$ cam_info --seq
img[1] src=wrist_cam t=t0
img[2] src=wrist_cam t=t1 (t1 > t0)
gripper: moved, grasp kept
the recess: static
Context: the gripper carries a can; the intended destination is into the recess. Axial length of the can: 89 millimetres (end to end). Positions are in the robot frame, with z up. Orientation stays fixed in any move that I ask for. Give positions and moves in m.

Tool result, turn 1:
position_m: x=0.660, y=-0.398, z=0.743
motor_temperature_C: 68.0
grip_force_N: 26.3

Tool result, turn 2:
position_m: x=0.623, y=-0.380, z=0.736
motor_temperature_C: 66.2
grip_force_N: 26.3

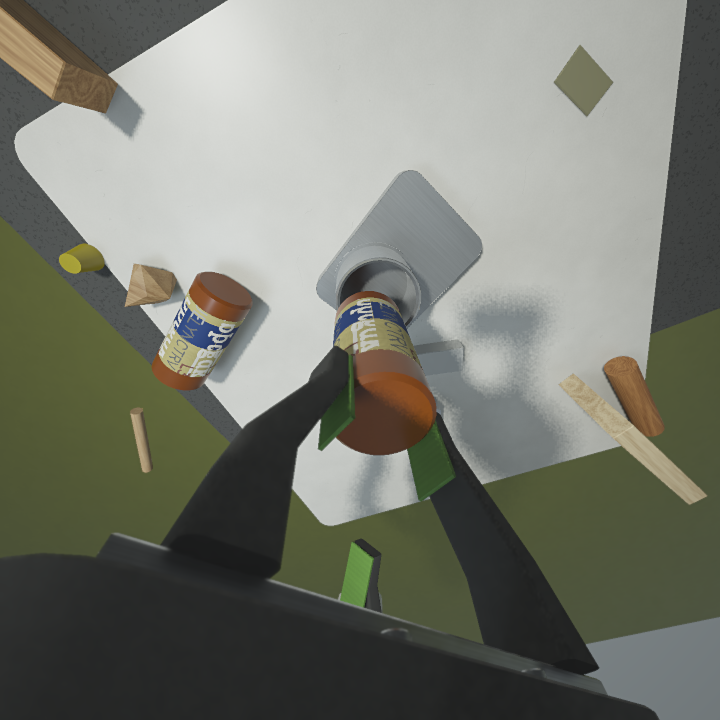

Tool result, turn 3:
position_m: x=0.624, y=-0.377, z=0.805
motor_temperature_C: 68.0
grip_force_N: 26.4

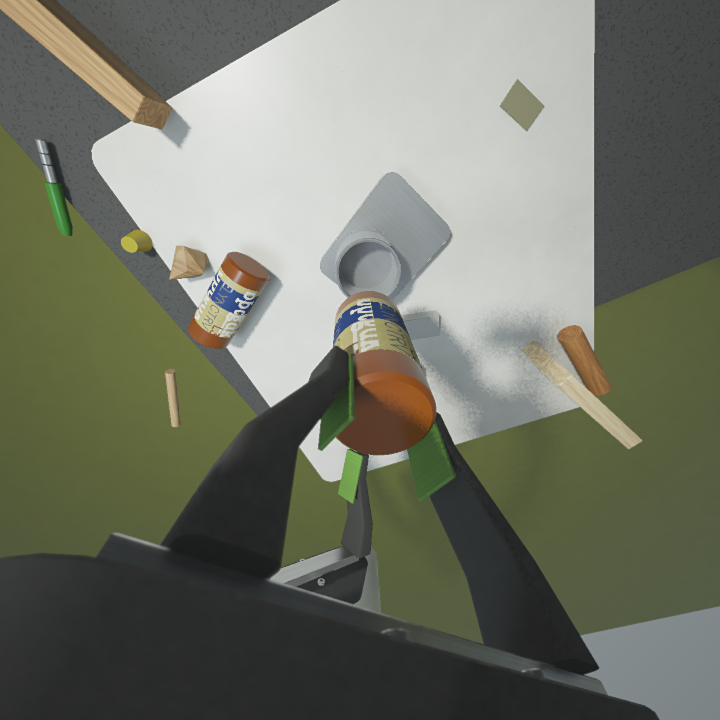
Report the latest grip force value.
26.4 N
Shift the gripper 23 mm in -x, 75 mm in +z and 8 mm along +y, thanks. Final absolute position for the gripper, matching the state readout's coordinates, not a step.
x=0.601, y=-0.369, z=0.880
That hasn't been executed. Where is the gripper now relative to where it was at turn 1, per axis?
x=-0.036, y=0.021, z=0.062
